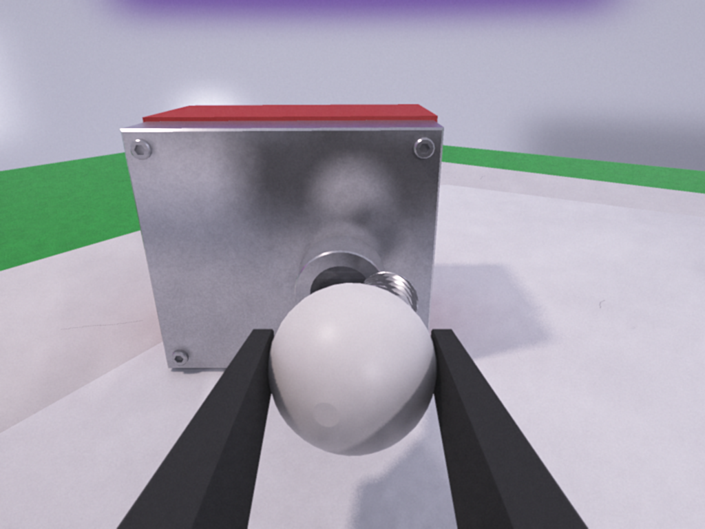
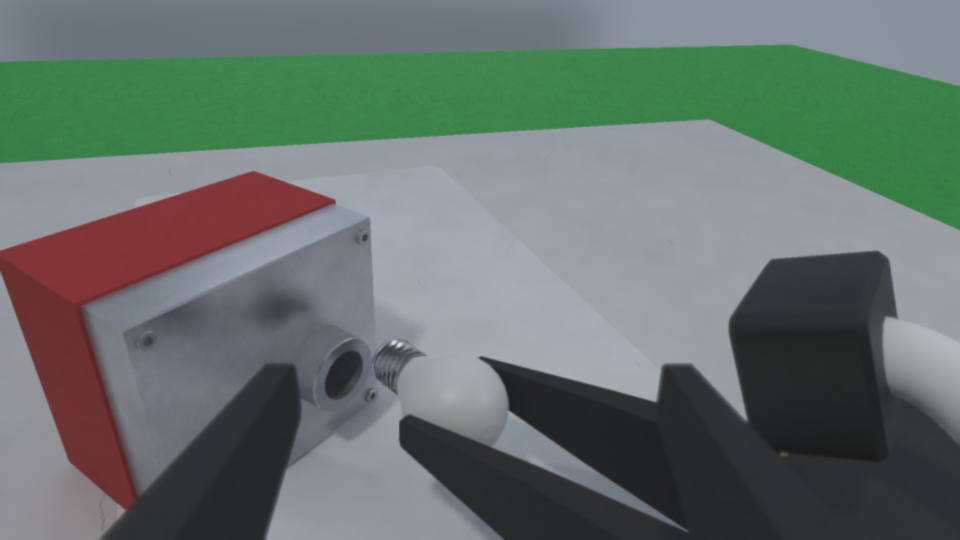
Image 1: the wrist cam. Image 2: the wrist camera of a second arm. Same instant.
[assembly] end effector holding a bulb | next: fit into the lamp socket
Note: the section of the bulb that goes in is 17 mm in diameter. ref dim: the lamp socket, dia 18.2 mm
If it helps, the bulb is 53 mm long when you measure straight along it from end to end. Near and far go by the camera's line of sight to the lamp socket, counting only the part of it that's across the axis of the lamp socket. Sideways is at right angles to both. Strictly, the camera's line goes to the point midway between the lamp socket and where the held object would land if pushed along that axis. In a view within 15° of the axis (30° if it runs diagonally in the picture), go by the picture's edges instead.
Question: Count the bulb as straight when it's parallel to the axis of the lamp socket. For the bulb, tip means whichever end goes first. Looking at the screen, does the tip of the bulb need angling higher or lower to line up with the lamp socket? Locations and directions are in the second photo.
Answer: Lower
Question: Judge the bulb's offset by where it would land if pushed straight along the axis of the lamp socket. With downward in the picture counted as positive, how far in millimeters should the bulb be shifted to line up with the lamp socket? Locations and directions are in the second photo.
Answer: +12 mm
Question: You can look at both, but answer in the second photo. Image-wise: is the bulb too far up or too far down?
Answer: Too far up
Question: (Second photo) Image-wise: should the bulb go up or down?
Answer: Down
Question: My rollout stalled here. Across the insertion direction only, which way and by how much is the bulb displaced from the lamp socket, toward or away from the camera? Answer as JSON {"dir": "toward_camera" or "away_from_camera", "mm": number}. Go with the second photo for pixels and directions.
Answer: {"dir": "away_from_camera", "mm": 7}
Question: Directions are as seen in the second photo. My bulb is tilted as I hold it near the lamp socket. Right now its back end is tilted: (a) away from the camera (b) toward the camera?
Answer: b
